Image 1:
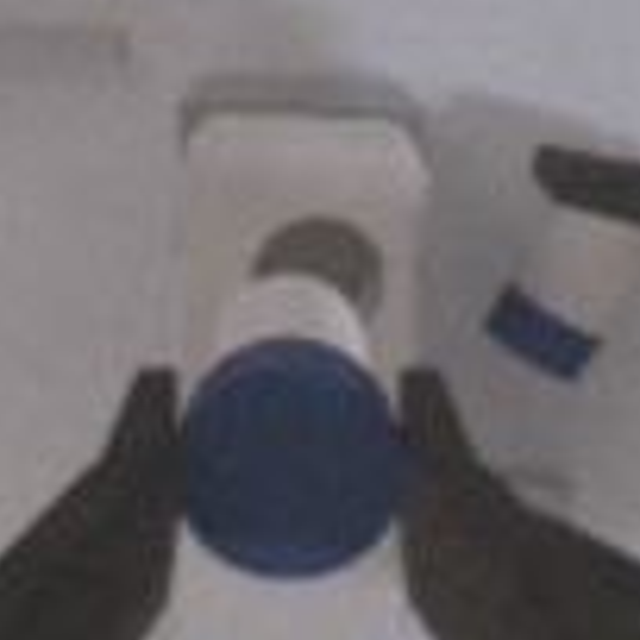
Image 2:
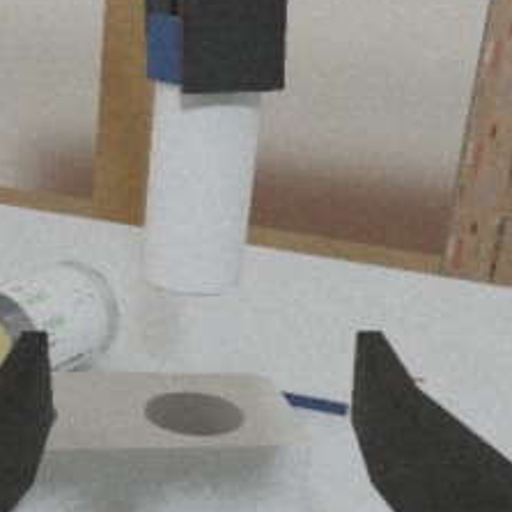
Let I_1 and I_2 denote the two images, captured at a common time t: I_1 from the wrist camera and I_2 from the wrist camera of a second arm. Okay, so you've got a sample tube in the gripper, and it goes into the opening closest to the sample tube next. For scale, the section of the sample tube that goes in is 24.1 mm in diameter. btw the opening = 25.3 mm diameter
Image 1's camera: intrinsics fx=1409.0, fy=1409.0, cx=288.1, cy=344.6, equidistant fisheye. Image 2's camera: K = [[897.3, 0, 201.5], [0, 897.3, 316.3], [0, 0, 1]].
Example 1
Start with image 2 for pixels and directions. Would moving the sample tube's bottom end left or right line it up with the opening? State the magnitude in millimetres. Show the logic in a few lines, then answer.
Tip at (190, 281), opening at (194, 412)
Gap along the axis ≈ 32.3 mm
Pushed straight in, it lands at (179, 403)
Its miss has a component of 16.0 px left
Scale that way ≈ 4.0 px/mm
Offset = 16.0 / 4.0 = 4.0 mm
So: right, 4.0 mm

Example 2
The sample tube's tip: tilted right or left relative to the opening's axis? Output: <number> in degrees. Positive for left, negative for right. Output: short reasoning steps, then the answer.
Tip at (190, 281)
30 mm back along its center line: (202, 157)
If it were straight, that would be at (202, 157)
The difference has a component of 0.0 px left
At about 4.34 px/mm, that's 0.0 / 4.34 = 0.0 mm
Its back end leans asin(0.0 / 30) = 0° that way
So: 0

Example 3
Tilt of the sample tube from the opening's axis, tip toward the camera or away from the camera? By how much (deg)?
0°

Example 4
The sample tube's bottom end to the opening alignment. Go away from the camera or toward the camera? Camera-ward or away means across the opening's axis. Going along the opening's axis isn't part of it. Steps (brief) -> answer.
Image 2: tip at (190, 281), opening at (194, 412)
Image 1: tip at (288, 343), opening at (318, 282)
Let g be the gap along the axis, d the offset away from image 2's camera, and s the offset to the right in image 2
s ≈ -4.0 mm
In image 2 it looks 31.2 mm out along the axis: 0.91 g + 0.42 d = 31.2
In image 1 it looks -5.8 mm across the axis (right is positive): -0.93 d + 0.36 s = -5.8
Solving: g = 32.1 mm, d = 4.7 mm
So: toward
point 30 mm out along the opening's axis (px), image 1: (322, 325)
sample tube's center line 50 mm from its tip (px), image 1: (288, 449)
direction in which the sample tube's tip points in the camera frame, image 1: [0.00, -0.28, 0.96]
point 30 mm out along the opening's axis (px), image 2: (206, 298)
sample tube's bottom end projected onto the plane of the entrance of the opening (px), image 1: (288, 296)

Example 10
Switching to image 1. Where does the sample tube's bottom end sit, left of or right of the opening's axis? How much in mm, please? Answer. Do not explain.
left, 5.6 mm

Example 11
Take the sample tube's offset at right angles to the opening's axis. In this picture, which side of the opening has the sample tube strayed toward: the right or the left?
It has strayed toward the left.
